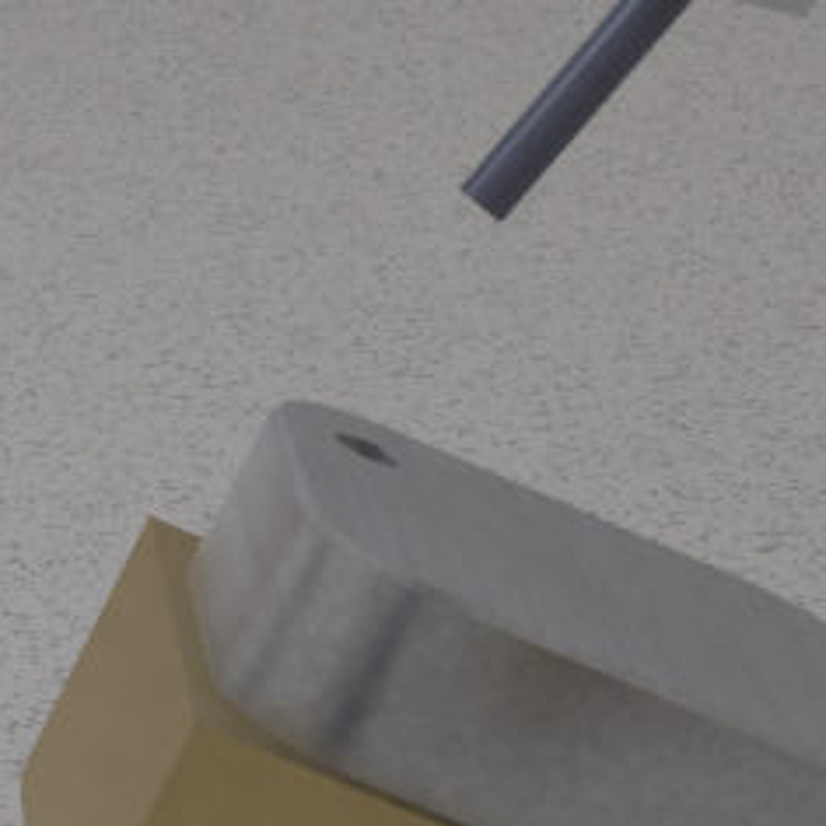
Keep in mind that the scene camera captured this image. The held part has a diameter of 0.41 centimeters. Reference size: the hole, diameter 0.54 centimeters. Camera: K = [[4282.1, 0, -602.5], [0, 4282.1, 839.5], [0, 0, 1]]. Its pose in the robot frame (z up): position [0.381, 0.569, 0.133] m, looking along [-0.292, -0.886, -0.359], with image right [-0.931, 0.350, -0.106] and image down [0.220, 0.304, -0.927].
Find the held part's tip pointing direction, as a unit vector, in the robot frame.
[0.63, -0.25, -0.73]
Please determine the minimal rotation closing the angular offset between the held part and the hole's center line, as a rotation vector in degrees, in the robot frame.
[4, 14, -1]
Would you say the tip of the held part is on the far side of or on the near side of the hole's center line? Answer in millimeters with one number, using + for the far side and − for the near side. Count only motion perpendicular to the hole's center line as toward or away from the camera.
-0.4
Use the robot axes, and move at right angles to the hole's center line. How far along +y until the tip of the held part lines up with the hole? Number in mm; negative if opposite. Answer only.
+0.3
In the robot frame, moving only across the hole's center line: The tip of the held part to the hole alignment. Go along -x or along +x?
-x
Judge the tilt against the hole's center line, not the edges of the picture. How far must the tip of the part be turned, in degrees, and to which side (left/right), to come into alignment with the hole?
14 degrees, right
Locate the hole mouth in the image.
x=368, y=449
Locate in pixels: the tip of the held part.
x=480, y=205
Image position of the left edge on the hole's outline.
x=336, y=434
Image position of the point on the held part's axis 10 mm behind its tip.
x=571, y=99
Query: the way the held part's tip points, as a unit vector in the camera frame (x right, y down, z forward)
[-0.60, 0.74, 0.30]
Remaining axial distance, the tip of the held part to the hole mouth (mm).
20.3 mm
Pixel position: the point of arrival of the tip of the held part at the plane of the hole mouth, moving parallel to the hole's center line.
x=355, y=444
